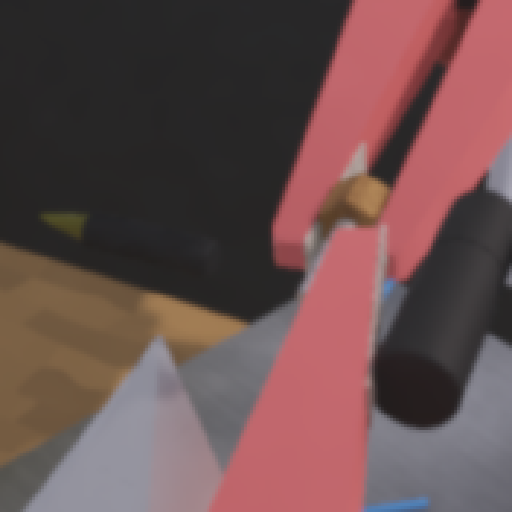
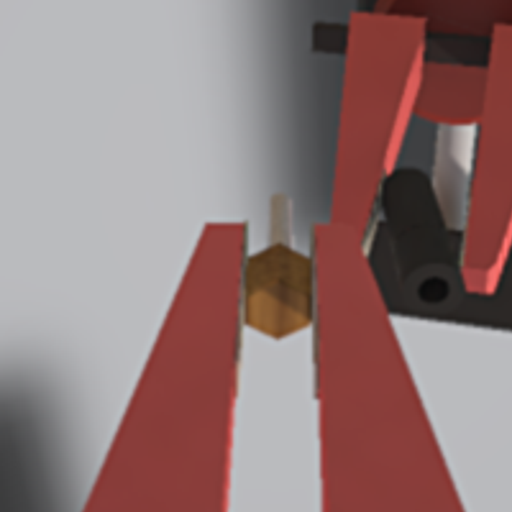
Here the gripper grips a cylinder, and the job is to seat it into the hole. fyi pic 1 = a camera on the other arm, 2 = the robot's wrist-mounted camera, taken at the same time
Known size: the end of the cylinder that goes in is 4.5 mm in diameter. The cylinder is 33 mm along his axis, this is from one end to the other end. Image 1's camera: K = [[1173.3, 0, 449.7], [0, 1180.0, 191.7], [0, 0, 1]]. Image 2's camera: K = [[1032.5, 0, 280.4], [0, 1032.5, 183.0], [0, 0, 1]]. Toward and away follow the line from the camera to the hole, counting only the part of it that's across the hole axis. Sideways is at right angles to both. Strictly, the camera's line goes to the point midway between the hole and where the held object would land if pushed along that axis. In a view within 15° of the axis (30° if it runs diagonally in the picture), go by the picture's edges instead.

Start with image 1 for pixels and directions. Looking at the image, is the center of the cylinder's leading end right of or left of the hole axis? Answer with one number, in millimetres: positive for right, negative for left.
-18.8

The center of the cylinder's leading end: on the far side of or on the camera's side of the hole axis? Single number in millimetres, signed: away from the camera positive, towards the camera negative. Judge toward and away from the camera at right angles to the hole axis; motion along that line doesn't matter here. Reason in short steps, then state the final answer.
Leading end at (308, 300), hole at (485, 224)
Gap along the axis ≈ 0.2 mm
Pushed straight in, it lands at (308, 301)
Its miss has a component of 151.7 px away from the camera
Scale that way ≈ 5.13 px/mm
Offset = 151.7 / 5.13 = 29.6 mm
Answer: 29.6

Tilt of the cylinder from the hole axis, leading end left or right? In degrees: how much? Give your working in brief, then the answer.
Leading end at (308, 300)
30 mm back along its center line: (359, 205)
If it were straight, that would be at (364, 209)
The difference has a component of 6.4 px left
At about 5.42 px/mm, that's 6.4 / 5.42 = 1.2 mm
Its tail end leans asin(1.2 / 30) = 2° that way, so its leading end points right
Answer: 2 degrees right
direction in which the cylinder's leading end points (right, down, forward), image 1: [-0.22, 0.51, -0.83]
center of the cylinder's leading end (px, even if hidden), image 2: (279, 203)
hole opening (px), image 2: (433, 290)
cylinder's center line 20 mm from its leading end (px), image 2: (278, 265)
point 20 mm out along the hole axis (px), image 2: (451, 355)
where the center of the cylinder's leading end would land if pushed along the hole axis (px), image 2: (279, 202)
